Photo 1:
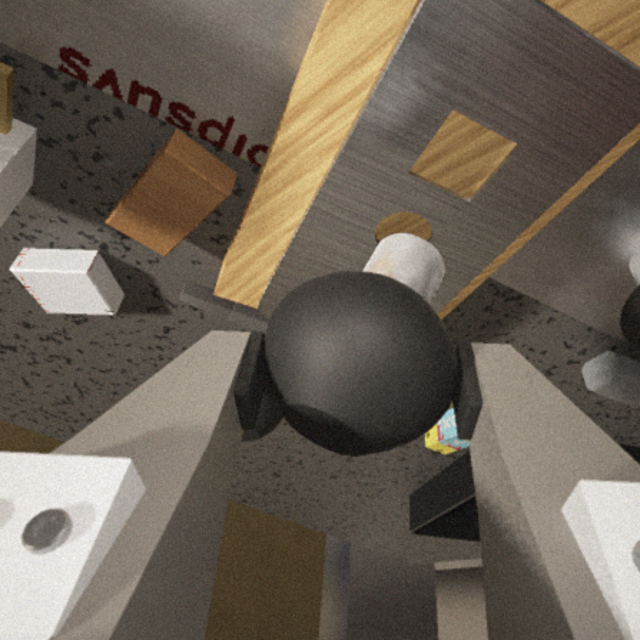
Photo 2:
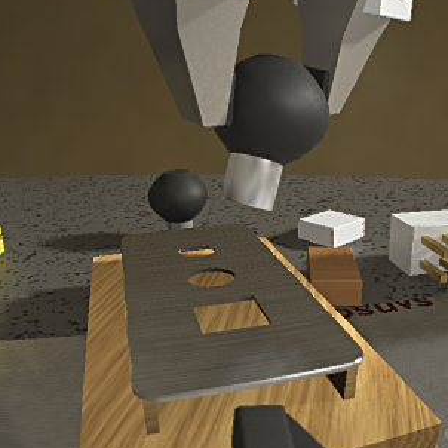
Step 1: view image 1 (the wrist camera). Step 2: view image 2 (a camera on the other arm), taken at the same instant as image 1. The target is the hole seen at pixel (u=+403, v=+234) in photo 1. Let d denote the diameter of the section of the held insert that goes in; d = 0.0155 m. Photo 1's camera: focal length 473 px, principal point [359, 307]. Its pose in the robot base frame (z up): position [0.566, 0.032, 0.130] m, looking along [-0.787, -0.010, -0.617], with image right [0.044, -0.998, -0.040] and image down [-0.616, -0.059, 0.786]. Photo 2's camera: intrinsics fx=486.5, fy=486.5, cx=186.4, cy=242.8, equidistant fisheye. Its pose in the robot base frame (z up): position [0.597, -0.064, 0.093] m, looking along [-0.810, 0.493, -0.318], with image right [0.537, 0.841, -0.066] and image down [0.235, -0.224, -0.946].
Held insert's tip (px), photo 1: [410, 260]
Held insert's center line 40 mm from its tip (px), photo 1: [330, 417]
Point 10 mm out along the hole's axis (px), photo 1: [404, 259]
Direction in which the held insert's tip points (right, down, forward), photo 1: [0.40, -0.72, 0.57]
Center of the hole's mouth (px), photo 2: [211, 276]
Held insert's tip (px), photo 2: [245, 204]
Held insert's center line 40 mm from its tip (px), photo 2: [277, 72]
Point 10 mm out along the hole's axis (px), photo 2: [209, 248]
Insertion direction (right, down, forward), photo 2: [0.07, 0.95, 0.32]
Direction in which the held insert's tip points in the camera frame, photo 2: [-0.24, 0.97, 0.11]
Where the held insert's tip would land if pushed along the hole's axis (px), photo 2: [248, 293]
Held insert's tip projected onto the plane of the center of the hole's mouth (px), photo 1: [407, 181]

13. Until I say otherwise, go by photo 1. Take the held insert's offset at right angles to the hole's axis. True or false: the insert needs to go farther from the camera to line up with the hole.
True

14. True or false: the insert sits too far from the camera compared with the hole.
False

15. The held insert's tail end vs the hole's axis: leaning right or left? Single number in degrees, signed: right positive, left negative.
-21

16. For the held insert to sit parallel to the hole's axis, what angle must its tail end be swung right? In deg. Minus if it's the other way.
21

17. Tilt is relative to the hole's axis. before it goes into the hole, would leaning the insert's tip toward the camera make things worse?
no

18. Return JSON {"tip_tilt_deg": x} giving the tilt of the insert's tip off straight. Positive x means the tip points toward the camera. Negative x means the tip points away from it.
{"tip_tilt_deg": -2}
